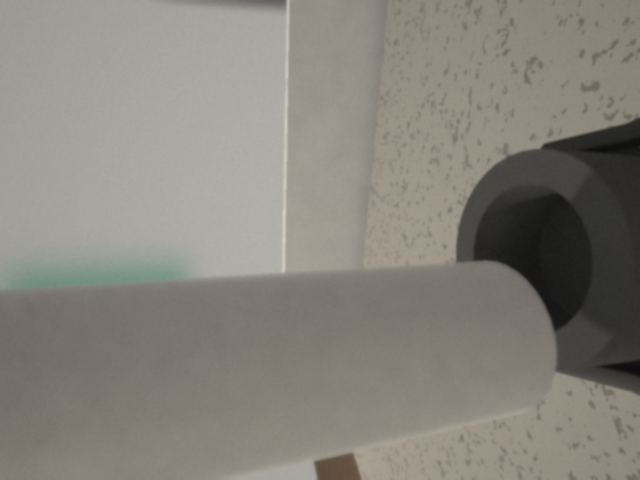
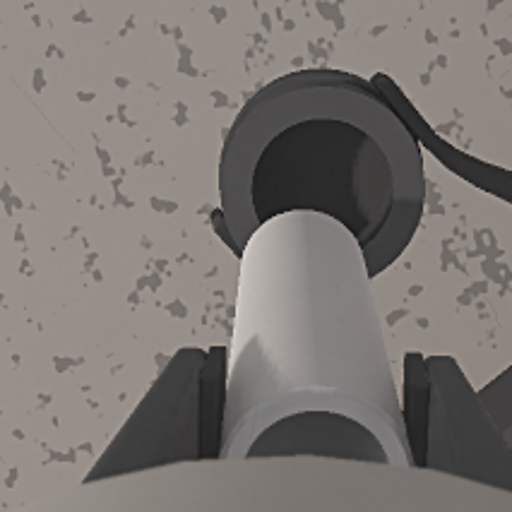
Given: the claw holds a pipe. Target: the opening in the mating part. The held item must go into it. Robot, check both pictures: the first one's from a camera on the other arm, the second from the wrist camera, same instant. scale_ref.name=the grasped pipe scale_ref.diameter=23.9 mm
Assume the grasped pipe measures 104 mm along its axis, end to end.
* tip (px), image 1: (491, 334)
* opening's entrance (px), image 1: (522, 258)
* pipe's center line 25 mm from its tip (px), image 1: (350, 354)
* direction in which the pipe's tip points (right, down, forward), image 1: [0.94, -0.03, 0.35]
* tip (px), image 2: (302, 270)
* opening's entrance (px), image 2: (322, 190)
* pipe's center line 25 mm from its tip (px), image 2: (304, 305)
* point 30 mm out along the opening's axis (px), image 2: (325, 213)
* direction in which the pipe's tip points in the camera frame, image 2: [-0.01, -0.26, 0.97]
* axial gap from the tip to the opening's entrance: 14 mm
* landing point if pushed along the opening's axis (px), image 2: (302, 256)
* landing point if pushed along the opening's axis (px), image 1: (560, 328)

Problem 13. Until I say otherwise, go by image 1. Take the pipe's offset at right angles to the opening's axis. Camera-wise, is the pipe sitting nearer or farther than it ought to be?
nearer

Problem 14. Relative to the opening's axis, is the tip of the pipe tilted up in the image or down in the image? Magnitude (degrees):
up, 1°

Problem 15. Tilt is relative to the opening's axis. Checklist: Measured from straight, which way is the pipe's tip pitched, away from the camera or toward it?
The tip is pitched 2° away from the camera.

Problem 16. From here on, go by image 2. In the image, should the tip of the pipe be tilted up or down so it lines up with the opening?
down

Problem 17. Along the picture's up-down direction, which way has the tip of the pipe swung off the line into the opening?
Upward
